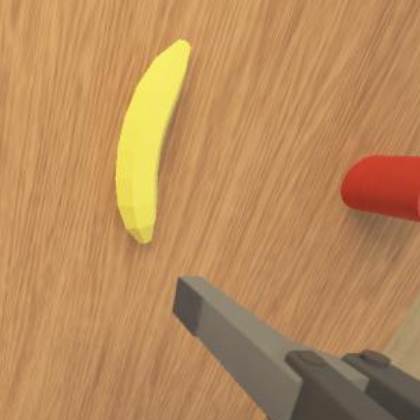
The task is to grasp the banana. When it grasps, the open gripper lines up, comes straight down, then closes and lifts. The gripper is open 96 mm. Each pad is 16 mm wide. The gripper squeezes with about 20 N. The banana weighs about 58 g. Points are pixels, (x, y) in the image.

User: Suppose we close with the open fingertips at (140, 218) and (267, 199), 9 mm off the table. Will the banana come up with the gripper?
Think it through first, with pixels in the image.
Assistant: Way in: a finger hits the banana at (134, 214).
Answer: No.
